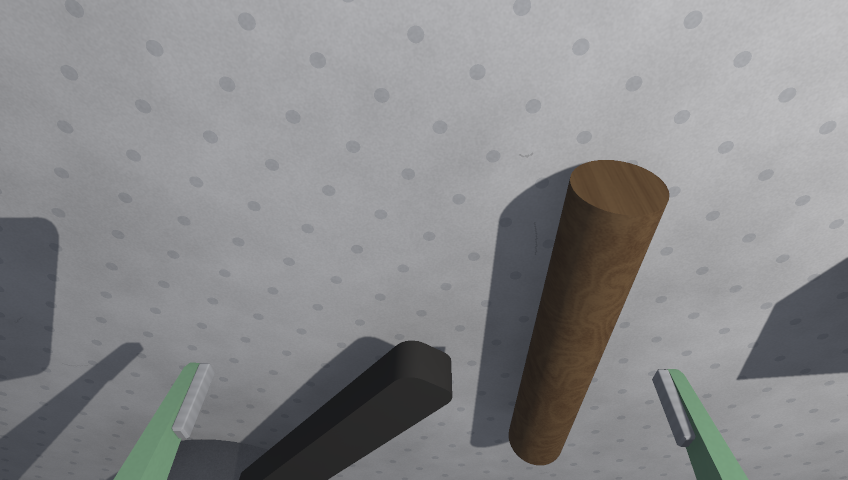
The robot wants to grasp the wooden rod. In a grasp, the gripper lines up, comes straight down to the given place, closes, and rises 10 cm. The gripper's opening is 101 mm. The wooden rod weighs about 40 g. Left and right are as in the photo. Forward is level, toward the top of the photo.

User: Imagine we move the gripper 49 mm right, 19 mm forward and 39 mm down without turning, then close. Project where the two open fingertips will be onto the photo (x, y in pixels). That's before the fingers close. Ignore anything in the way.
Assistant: (427, 200) and (814, 203)

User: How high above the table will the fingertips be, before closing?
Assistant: 13 mm

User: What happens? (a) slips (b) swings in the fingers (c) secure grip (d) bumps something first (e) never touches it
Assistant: c

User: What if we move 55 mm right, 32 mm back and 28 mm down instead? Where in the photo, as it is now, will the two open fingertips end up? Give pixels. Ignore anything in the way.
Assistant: (445, 349) and (766, 354)

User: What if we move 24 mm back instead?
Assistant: (240, 417) and (623, 423)

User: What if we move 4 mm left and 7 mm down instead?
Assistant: (204, 342) and (625, 348)

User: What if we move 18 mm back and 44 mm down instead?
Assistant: (276, 280) and (589, 283)

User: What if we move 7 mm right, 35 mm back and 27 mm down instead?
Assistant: (297, 355) and (611, 359)

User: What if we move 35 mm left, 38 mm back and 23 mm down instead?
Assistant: (165, 367) and (478, 371)
